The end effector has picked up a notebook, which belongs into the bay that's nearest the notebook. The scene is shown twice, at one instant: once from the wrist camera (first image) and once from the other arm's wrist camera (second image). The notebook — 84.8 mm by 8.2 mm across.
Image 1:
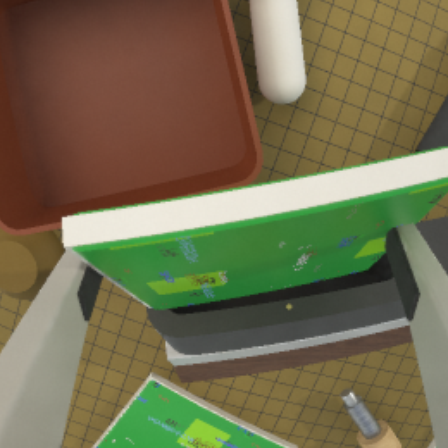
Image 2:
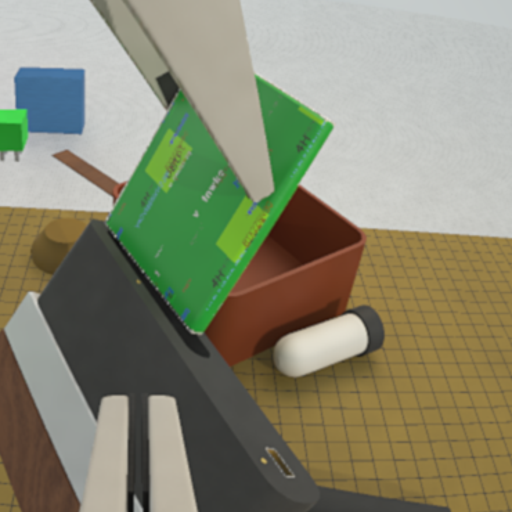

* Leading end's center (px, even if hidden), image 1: (261, 282)
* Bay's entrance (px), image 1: (284, 282)
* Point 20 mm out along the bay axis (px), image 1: (288, 266)
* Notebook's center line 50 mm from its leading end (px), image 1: (265, 253)
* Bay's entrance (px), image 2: (154, 287)
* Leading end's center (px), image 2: (149, 274)
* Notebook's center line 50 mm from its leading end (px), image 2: (206, 178)
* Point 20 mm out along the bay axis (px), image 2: (180, 252)
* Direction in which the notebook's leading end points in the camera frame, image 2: [-0.48, 0.82, 0.32]
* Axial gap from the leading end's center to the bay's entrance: 1 mm
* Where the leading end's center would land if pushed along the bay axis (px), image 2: (147, 276)
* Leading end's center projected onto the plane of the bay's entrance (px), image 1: (261, 283)

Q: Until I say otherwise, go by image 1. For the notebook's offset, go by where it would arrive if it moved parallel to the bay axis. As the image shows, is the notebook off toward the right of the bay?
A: No

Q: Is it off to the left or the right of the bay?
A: left

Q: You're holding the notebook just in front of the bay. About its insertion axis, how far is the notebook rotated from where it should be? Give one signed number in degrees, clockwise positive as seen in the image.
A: -2°

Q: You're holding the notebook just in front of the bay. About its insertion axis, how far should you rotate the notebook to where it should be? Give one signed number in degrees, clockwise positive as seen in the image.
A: +2°

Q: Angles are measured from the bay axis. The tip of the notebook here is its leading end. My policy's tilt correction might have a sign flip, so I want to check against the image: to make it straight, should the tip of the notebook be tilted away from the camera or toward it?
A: The tip should be tilted toward the camera.

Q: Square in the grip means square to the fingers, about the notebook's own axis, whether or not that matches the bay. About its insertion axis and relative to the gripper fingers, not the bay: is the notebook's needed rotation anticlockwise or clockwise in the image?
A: clockwise

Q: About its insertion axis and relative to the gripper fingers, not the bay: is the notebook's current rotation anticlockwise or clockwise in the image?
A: anticlockwise

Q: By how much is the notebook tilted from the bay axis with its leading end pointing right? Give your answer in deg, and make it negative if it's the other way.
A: -1

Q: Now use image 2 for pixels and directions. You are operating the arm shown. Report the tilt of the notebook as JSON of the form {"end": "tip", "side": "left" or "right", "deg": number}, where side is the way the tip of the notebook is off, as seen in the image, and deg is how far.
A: {"end": "tip", "side": "right", "deg": 5}
